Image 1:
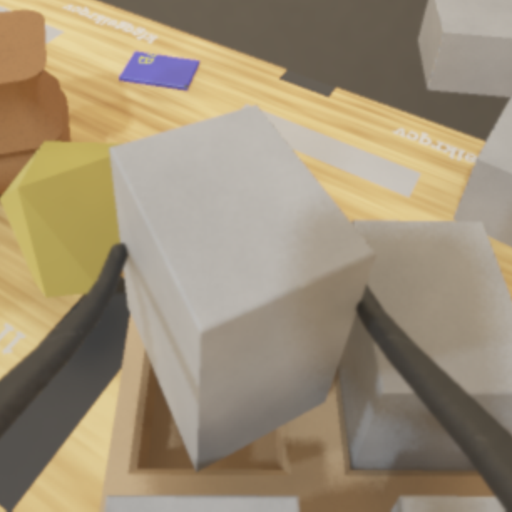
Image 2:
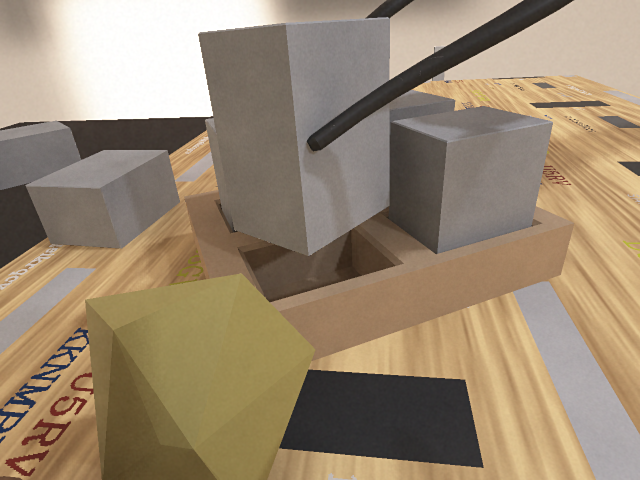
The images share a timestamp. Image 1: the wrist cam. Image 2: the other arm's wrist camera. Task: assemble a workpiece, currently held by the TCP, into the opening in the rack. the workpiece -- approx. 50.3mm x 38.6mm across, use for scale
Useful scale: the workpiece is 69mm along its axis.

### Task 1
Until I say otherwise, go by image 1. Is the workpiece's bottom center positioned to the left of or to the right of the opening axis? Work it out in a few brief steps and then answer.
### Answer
Bottom at (221, 353), opening at (214, 373)
Gap along the axis ≈ 15.3 mm
Pushed straight in, it lands at (221, 377)
Its miss has a component of 7.8 px right
Scale that way ≈ 3.26 px/mm
Offset = 7.8 / 3.26 = 2.4 mm
Answer: right
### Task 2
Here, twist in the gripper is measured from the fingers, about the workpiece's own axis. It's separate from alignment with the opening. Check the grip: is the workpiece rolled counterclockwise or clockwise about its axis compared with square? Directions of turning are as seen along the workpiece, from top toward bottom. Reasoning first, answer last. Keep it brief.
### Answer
Across its bottom, its midline runs from (160, 382) to (277, 327)
Square in the fingers, that would run from (156, 351) to (286, 355)
So it's rolled about 28° counterclockwise
Answer: counterclockwise
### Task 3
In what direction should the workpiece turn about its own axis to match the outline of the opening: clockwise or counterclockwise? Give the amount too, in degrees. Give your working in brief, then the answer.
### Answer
Across its bottom, its midline runs from (160, 382) to (277, 327)
Matched to the opening, that would run from (156, 351) to (286, 355)
So it's rolled about 28° counterclockwise
Answer: clockwise, 28°
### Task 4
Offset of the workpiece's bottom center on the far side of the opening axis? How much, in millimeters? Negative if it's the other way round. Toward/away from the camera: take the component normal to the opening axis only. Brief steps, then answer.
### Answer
Image 1: bottom at (221, 353), opening at (214, 373)
Image 2: bottom at (314, 218), opening at (315, 255)
Let g be the gap along the axis, d the offset away from image 1's camera, and s the offset to the right in image 1
s ≈ 2.4 mm
In image 1 it looks 5.1 mm out along the axis: 0.43 g + 0.9 d - 0.01 s = 5.1
In image 2 it looks 14.6 mm out along the axis: 0.86 g - 0.19 d + 0.47 s = 14.6
Solving: g = 15.3 mm, d = -1.6 mm
Answer: -1.6
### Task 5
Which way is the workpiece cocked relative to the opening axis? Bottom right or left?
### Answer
left
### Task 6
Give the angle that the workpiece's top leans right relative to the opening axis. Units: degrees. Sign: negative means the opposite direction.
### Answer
+2
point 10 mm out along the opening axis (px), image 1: (213, 357)
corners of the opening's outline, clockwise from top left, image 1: (157, 296), (276, 298), (283, 467), (136, 466)
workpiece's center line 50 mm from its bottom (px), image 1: (229, 249)
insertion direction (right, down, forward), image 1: [-0.03, 0.76, 0.65]
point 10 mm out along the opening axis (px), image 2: (314, 233)
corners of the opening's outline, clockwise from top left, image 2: (242, 248), (351, 221), (396, 262), (268, 299)
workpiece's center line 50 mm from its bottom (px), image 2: (302, 86)
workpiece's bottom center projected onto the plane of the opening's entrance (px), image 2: (316, 251)
